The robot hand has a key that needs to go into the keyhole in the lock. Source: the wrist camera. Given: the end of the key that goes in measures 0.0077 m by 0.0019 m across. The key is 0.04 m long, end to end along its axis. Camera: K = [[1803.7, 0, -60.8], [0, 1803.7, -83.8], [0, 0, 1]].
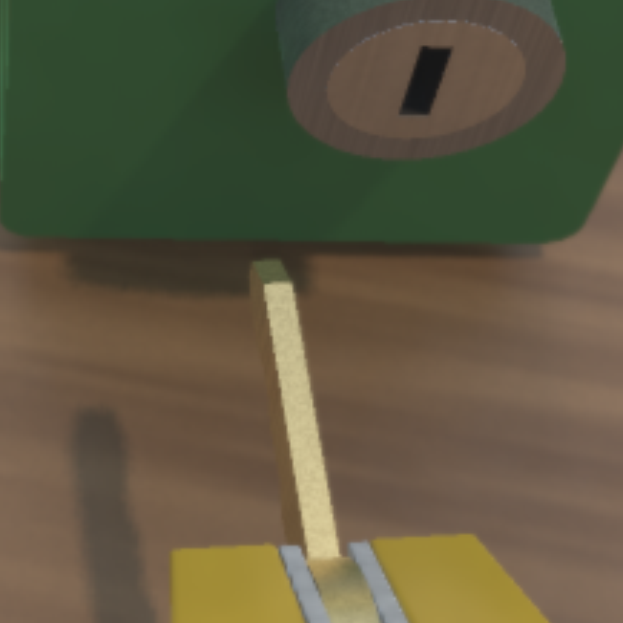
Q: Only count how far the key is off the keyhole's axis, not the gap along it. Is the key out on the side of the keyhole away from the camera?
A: Yes

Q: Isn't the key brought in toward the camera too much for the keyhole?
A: No

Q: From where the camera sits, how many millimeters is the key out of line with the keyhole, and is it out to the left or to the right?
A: 13 mm, to the left

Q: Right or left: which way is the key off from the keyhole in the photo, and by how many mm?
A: Left, 13 mm

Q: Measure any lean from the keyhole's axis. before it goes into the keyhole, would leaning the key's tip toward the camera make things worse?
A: yes

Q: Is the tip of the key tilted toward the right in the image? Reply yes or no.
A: no

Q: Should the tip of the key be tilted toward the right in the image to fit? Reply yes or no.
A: yes

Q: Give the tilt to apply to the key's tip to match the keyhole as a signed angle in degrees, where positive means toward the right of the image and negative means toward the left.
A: +2°
